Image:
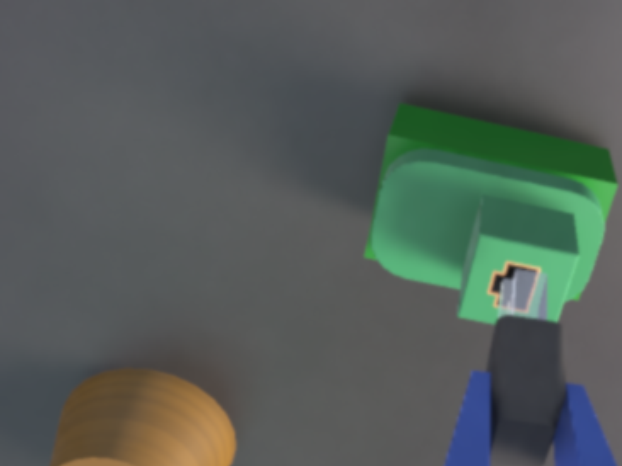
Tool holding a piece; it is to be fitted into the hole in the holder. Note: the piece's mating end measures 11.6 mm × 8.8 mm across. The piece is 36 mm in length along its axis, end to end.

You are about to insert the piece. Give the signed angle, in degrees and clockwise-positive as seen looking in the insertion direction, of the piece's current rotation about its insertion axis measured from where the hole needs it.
-5°
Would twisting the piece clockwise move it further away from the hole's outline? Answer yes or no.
No
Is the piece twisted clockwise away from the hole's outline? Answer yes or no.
No
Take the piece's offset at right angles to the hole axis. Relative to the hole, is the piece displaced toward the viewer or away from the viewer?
Toward the viewer
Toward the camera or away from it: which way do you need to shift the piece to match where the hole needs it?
Away
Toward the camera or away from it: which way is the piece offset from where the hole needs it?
Toward
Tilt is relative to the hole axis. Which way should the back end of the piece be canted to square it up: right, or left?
It should be canted right.
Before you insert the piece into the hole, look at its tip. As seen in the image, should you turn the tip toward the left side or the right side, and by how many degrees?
The left side, 2 degrees
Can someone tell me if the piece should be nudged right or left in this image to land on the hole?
It should be nudged left.
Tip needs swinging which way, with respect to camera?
Away from the camera.
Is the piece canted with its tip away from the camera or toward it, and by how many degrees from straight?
Tip toward the camera, 7°
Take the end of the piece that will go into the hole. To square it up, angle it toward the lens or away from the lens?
Away from the lens
